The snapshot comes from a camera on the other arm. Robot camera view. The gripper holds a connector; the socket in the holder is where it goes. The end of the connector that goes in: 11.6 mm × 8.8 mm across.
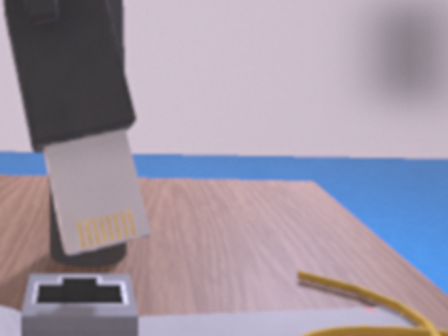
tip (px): (107, 245)
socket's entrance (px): (79, 293)
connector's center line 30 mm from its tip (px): (60, 41)
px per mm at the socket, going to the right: 7.2
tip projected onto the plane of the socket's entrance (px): (107, 292)

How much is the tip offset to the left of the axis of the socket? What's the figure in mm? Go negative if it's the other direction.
-3.8

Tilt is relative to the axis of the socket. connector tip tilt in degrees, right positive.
13

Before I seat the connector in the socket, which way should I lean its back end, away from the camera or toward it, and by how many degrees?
Toward the camera, by 16 degrees.
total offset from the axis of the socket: 3.8 mm
